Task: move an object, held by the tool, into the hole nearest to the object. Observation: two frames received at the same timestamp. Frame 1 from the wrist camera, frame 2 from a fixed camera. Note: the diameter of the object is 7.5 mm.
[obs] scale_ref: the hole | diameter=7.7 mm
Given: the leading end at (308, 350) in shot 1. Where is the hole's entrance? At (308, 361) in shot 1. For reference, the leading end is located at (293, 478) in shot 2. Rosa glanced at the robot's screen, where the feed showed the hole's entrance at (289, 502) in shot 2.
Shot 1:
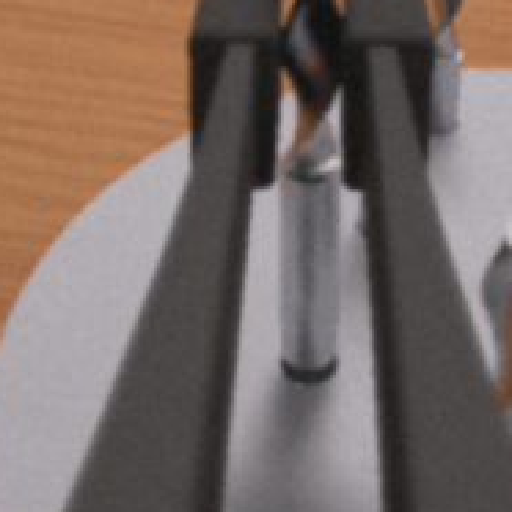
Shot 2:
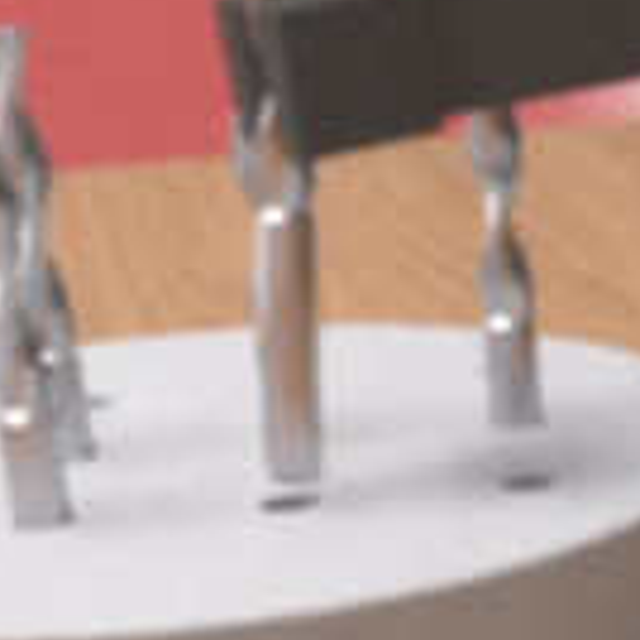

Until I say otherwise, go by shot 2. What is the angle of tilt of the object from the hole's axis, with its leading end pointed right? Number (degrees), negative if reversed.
-5
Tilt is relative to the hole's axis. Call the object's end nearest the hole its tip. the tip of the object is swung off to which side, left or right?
left
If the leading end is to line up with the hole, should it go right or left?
Left
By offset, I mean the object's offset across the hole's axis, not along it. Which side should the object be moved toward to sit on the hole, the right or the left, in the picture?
left
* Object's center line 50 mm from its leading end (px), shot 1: (311, 40)
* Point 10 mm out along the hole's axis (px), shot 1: (309, 304)
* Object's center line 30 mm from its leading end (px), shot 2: (285, 235)
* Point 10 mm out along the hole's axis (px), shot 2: (279, 425)
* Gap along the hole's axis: 3.0 mm
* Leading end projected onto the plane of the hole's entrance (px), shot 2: (296, 501)
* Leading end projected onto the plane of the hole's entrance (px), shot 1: (308, 367)
